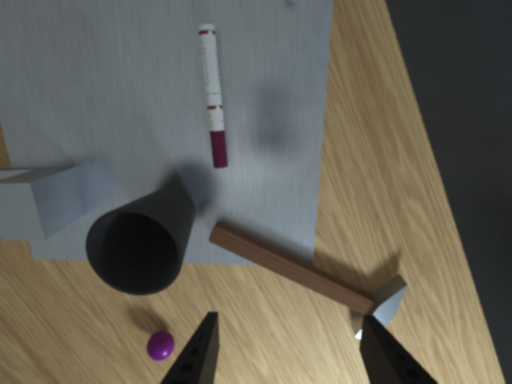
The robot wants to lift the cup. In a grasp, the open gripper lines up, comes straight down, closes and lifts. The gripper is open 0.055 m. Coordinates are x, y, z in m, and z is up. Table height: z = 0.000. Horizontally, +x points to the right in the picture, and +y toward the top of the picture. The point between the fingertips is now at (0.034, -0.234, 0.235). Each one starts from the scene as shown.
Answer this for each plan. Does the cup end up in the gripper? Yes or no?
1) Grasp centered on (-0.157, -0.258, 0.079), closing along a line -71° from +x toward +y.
No
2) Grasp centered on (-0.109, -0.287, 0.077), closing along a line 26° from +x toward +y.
Yes
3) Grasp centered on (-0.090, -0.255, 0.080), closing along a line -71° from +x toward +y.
Yes
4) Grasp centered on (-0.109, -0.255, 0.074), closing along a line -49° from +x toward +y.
Yes
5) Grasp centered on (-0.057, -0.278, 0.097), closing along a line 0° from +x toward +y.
Yes
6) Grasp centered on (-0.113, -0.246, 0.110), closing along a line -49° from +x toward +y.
No
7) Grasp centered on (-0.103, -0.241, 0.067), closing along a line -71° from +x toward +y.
Yes
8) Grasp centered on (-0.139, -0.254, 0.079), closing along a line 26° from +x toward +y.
No
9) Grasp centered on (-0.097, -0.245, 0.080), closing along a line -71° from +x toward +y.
Yes
